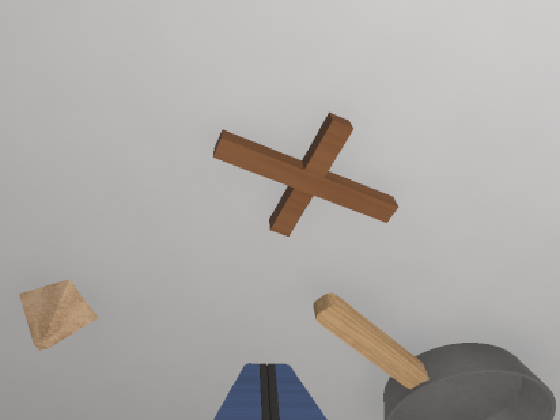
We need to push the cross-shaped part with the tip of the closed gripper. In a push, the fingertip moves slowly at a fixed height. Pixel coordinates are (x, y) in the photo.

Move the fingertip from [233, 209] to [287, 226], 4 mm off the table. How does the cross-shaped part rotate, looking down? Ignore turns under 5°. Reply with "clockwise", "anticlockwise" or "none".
anticlockwise
